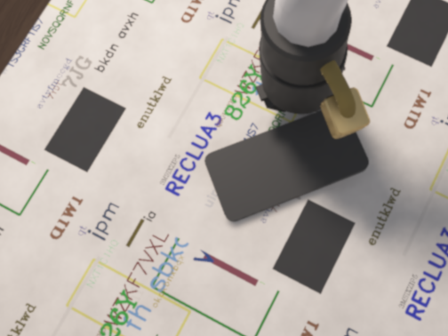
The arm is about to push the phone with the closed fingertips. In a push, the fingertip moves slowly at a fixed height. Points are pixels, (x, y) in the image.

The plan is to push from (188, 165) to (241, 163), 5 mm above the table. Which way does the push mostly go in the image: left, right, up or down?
right

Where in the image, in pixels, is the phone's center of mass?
(286, 162)

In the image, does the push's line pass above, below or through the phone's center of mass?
Through it

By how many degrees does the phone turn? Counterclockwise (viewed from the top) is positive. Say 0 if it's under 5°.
0
